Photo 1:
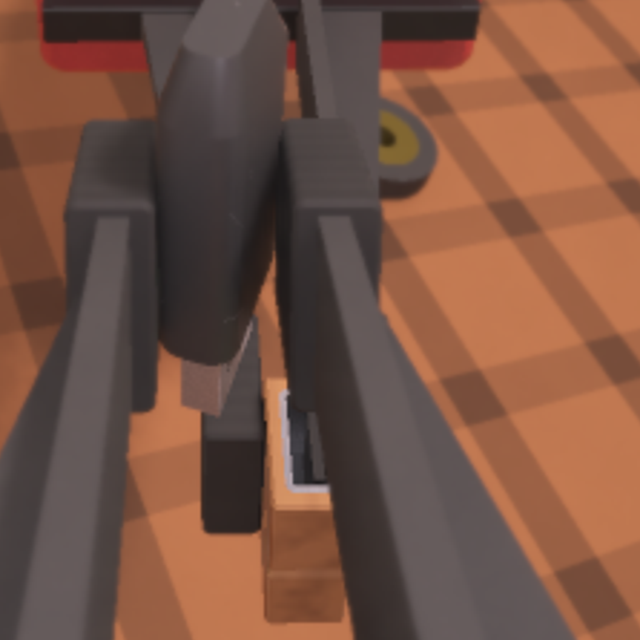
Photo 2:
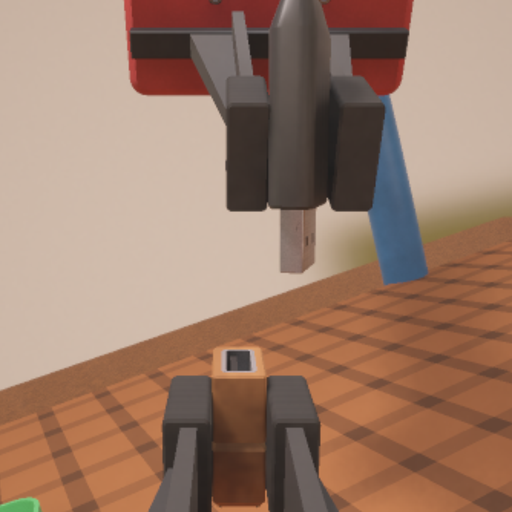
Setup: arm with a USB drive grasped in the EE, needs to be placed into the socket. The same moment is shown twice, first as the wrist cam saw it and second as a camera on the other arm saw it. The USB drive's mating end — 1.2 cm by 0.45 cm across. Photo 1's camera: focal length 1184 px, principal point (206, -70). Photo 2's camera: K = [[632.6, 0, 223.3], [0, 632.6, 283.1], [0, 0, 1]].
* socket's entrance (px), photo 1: (309, 438)
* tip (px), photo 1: (216, 367)
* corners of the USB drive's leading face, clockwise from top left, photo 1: (214, 320), (251, 330), (219, 418), (179, 406)
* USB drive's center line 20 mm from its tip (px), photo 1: (220, 241)
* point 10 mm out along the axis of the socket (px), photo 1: (313, 386)
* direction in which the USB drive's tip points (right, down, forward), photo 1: [-0.01, 0.84, 0.54]
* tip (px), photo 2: (297, 268)
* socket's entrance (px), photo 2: (238, 360)
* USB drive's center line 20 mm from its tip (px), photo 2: (299, 163)
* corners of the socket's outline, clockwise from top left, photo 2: (226, 350), (249, 350), (252, 371), (226, 371)
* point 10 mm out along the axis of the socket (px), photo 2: (238, 310)
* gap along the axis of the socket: 17.7 mm
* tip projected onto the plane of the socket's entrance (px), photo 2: (295, 355)
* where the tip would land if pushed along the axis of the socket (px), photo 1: (215, 463)

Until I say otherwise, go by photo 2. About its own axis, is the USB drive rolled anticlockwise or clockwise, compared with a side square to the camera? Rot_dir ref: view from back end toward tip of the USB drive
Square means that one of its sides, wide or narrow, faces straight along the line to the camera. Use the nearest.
clockwise

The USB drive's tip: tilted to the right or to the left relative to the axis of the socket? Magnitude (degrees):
0°

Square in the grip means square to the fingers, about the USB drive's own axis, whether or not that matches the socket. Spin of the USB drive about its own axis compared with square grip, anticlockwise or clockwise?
clockwise

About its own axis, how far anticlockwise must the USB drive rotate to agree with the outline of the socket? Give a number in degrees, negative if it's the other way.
+19

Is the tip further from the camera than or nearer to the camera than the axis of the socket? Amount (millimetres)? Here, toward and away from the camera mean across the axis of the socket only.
3.9 mm further

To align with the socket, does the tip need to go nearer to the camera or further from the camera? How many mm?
3.9 mm nearer

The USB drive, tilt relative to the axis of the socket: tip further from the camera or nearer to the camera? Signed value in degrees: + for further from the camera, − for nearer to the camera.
0

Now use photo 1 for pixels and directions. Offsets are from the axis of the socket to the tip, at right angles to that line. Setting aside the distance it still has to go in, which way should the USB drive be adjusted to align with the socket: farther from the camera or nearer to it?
Farther
